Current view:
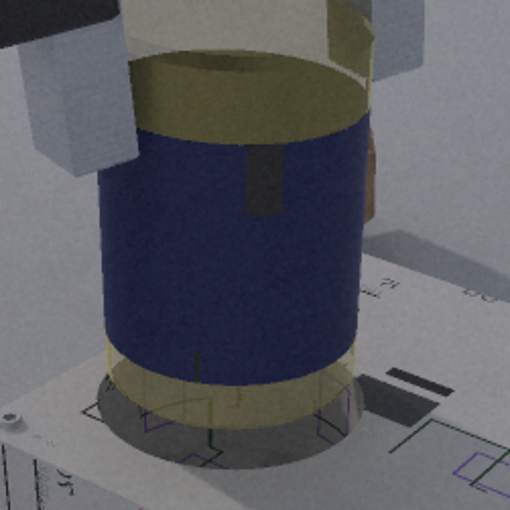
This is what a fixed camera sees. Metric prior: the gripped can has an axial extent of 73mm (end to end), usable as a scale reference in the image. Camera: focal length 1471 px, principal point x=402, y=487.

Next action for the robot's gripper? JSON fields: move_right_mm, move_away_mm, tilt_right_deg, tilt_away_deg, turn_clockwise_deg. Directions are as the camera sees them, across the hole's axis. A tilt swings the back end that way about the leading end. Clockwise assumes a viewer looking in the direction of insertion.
{"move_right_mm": 0.1, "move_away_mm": -0.1, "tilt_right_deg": 0, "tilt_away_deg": 0, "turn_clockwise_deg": 0}
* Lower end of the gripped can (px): x=231, y=369
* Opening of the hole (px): x=231, y=395
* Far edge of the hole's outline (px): x=232, y=332
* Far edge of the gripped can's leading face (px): x=231, y=316
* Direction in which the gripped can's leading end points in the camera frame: [-0.07, 0.83, 0.56]
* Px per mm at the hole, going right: 4.8
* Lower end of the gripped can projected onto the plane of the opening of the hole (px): x=231, y=395
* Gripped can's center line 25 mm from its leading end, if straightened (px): x=232, y=258
